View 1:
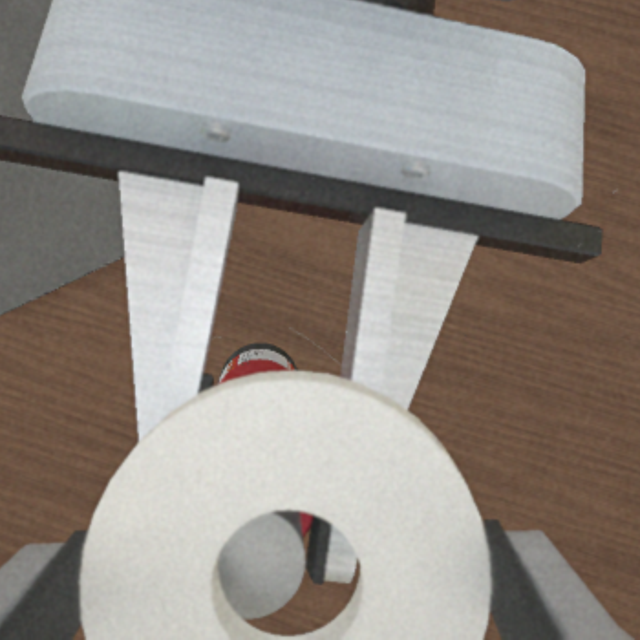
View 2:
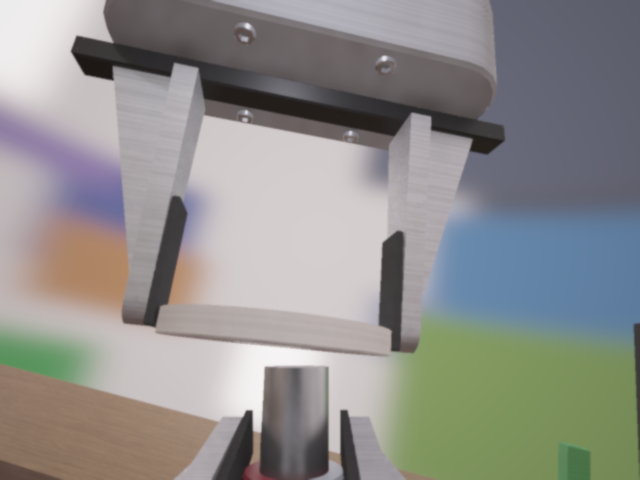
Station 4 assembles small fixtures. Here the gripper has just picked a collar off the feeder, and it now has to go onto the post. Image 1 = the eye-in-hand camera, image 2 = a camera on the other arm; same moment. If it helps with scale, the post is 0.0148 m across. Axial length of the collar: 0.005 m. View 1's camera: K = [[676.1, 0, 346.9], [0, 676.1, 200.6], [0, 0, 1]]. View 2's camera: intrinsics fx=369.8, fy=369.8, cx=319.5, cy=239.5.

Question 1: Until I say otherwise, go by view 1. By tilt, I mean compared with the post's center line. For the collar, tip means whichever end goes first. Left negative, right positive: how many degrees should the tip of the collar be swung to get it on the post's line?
-5°
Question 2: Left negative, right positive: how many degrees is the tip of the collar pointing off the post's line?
5°
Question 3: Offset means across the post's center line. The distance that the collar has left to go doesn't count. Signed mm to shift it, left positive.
5.2 mm
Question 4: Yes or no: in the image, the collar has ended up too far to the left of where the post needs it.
No
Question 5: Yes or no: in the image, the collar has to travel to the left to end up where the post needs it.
Yes
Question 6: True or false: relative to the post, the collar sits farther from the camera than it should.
False
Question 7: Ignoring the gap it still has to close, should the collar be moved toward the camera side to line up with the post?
No
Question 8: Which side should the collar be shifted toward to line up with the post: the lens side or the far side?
the far side
